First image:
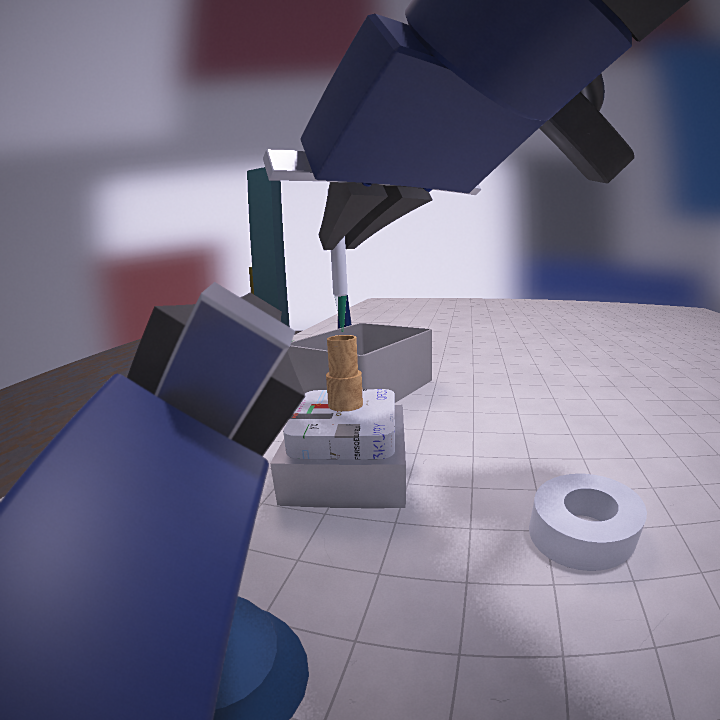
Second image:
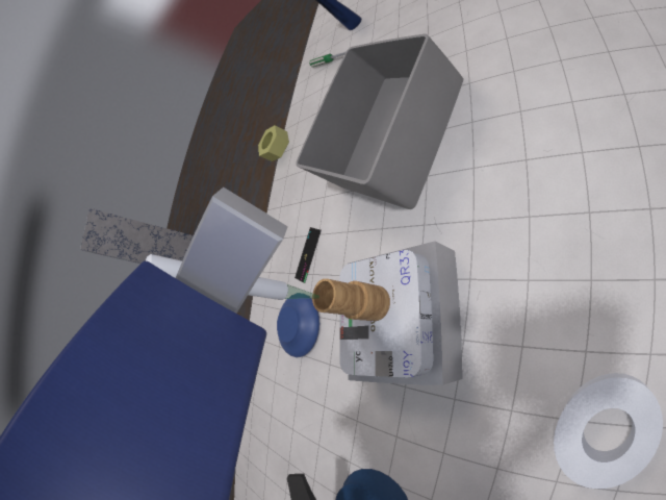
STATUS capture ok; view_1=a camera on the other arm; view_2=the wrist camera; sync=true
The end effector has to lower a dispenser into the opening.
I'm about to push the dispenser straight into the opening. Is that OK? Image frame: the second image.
Yes. It's lined up and straight, so push it straight in.
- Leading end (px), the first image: (342, 331)
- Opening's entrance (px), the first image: (341, 337)
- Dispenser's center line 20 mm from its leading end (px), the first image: (340, 296)
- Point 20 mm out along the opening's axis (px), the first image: (339, 303)
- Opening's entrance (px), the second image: (323, 295)
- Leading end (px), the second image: (318, 296)
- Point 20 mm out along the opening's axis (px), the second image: (291, 290)
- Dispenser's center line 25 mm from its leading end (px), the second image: (276, 289)
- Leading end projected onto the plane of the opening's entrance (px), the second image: (324, 297)
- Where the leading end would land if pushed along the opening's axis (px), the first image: (342, 338)
